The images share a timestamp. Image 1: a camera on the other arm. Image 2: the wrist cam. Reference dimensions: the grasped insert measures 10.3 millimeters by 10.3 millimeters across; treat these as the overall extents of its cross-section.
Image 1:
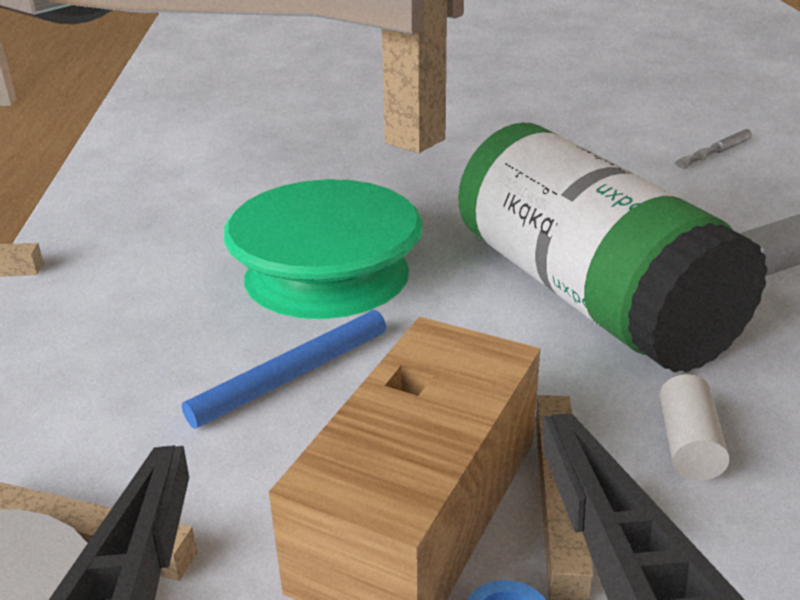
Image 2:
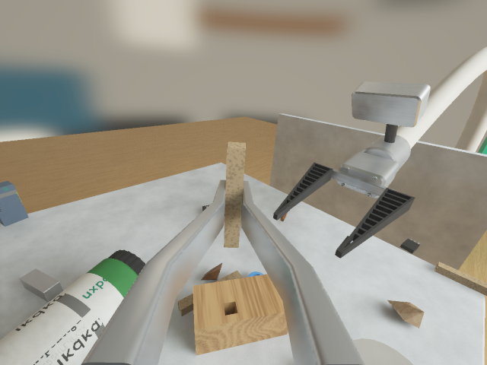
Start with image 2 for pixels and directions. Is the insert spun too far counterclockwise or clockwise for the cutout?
Clockwise

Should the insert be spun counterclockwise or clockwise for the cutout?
Counterclockwise

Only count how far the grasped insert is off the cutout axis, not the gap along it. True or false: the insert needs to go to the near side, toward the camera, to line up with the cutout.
True

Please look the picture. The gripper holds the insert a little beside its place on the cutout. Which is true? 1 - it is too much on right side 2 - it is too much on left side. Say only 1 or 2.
2
